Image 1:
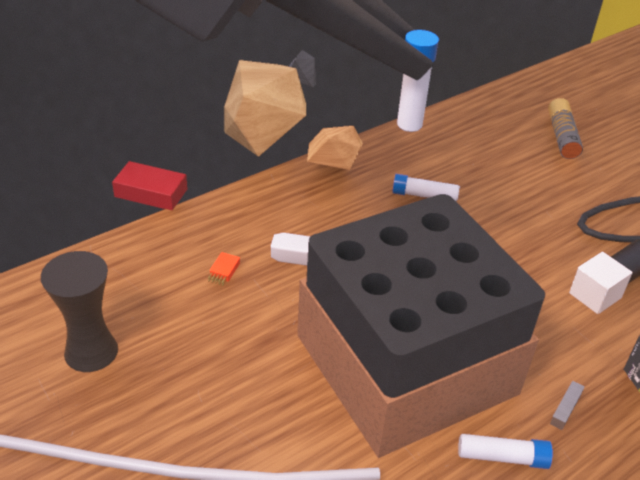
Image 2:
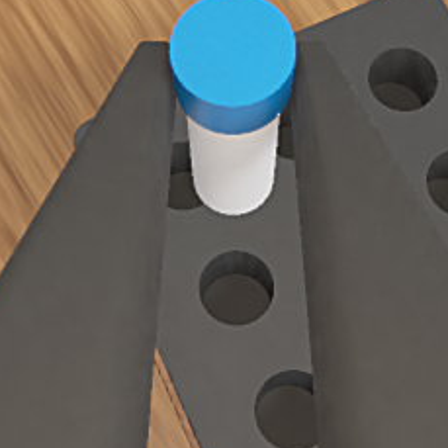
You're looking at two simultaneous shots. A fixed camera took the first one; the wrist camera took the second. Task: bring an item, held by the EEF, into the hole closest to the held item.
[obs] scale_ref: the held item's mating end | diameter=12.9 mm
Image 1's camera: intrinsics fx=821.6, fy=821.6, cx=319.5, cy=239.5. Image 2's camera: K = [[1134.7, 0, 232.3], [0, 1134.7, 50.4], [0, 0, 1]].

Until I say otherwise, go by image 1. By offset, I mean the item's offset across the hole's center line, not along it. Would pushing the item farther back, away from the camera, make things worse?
Yes

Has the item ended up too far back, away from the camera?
Yes

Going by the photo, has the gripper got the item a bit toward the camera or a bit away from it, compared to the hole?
A bit away from the camera, 0.7 mm.
